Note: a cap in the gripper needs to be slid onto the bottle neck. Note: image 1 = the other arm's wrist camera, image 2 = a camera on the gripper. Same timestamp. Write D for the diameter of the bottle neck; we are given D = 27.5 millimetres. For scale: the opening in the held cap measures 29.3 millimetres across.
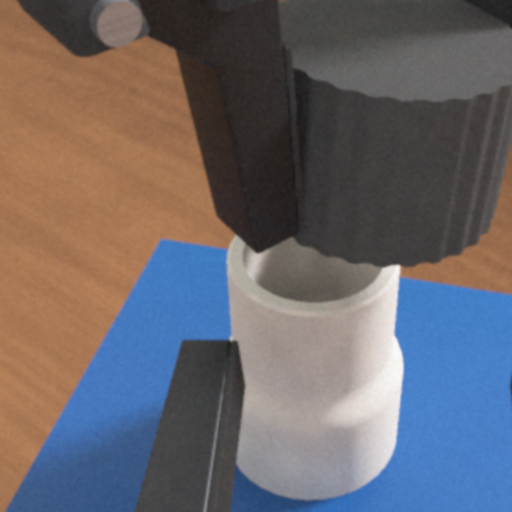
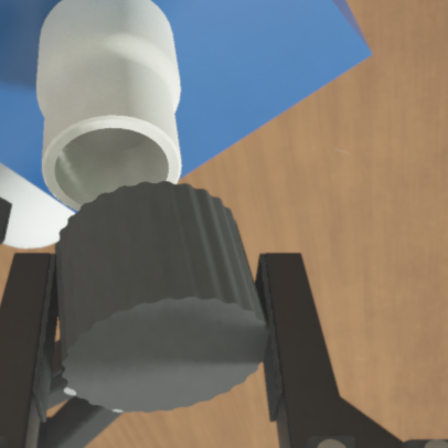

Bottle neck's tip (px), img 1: (314, 254)
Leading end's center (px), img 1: (376, 193)
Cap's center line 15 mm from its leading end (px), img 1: (388, 104)
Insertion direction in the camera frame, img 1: [-0.05, 0.75, 0.66]
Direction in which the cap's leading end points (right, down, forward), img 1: [-0.11, 0.78, 0.62]
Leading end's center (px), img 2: (147, 246)
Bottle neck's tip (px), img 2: (112, 171)
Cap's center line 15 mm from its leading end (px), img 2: (158, 311)
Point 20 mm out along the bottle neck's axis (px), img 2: (115, 249)
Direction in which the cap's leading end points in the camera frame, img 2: [-0.15, -0.71, 0.69]
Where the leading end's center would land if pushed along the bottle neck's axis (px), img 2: (143, 195)
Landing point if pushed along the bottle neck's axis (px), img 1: (372, 263)
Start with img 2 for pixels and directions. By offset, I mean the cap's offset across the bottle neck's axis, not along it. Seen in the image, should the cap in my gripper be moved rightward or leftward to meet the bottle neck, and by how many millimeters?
Leftward, 5.9 mm
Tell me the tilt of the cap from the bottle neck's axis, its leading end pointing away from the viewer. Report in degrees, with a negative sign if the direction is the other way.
0
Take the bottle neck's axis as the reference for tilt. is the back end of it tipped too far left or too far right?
right
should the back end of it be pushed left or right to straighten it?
left
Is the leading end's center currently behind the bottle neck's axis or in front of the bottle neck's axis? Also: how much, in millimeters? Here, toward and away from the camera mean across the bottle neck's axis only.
7.3 mm behind
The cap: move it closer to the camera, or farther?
Closer
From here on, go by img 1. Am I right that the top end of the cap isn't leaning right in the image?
No
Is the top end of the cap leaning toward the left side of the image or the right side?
Right side
